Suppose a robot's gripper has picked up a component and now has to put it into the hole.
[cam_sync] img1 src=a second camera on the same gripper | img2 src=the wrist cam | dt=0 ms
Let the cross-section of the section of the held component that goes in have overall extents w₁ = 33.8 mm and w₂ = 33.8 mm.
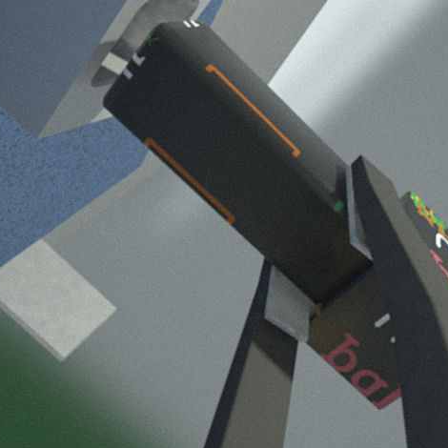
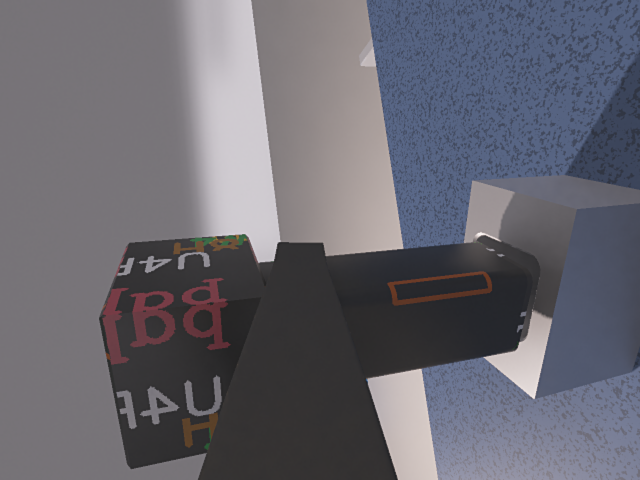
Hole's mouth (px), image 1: (147,41)
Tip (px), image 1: (152,59)
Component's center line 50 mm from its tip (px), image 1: (267,171)
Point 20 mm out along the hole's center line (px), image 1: (192,86)
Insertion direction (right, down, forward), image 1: [-0.70, -0.70, -0.11]
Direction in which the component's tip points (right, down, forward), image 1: [-0.71, -0.69, -0.15]
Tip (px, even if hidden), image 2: (495,293)
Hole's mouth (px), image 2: (498,284)
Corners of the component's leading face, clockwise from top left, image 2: (476,241), (534,274), (516,351), (465,309)
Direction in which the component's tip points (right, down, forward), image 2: [0.96, -0.08, 0.27]
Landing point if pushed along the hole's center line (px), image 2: (510,291)
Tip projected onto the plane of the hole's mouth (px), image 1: (136,43)

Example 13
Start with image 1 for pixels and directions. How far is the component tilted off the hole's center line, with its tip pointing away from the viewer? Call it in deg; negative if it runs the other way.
-2

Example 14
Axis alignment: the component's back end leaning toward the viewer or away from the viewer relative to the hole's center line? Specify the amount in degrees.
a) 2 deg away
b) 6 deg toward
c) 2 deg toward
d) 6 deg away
a

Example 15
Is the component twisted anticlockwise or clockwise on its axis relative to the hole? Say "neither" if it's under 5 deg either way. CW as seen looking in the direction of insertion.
neither

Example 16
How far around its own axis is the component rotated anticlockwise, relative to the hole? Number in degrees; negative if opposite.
-2

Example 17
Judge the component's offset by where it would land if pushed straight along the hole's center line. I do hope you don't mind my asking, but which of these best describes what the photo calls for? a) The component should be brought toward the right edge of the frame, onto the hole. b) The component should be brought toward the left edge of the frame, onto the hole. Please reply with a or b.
a

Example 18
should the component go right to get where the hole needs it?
yes

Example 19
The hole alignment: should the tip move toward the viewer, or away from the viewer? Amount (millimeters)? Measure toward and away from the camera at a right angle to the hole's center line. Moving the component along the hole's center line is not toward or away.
Away, 5.9 mm

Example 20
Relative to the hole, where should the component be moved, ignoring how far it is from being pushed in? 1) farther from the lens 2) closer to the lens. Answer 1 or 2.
1

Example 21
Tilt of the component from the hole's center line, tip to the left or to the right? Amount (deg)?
Left, 1 deg

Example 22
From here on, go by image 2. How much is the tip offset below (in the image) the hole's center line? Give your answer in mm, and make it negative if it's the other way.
3.3

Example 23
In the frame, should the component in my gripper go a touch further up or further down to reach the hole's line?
up
